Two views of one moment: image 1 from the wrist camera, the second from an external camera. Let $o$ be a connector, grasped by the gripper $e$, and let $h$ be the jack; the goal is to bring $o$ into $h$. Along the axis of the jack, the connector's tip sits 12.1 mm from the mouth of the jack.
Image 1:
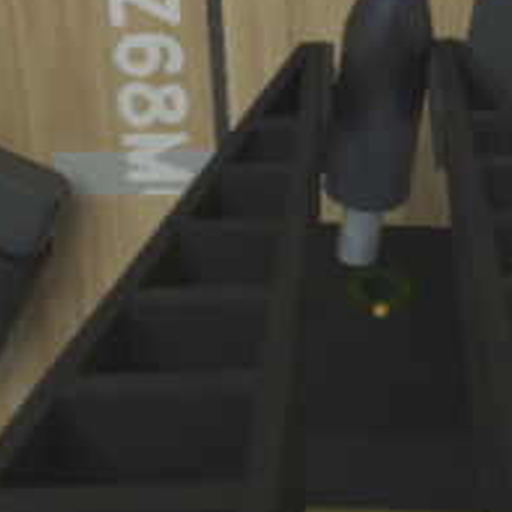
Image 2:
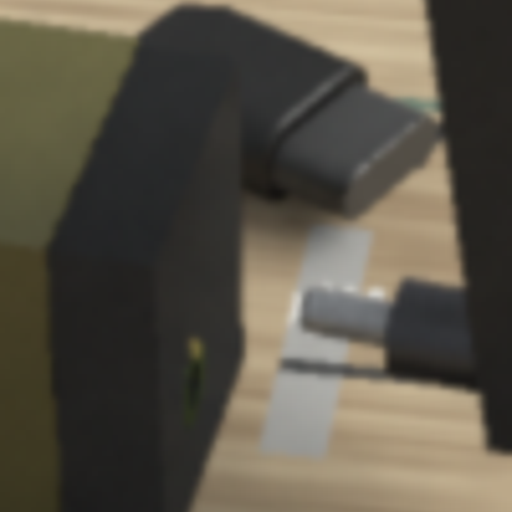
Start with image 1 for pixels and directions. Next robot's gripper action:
Swing the connector's rear end 4° to the left, pivoting on its leading end. Move the connector 4 mm to the right and 11 mm away from the viewer. Then slide it straight in.
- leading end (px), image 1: (356, 258)
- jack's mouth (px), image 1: (380, 287)
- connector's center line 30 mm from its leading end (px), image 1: (384, 59)
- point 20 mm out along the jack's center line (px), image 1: (389, 169)
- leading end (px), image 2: (304, 308)
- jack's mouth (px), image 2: (194, 385)
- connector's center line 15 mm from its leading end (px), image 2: (431, 333)
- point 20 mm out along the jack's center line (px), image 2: (364, 411)
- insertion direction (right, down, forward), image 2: [-0.97, -0.11, 0.23]
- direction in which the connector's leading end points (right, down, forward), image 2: [-0.95, -0.15, 0.28]
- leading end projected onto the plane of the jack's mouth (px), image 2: (200, 292)
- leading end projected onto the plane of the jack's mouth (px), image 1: (351, 331)

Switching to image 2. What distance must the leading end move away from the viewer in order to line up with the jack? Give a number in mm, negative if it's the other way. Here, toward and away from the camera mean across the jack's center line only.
+4
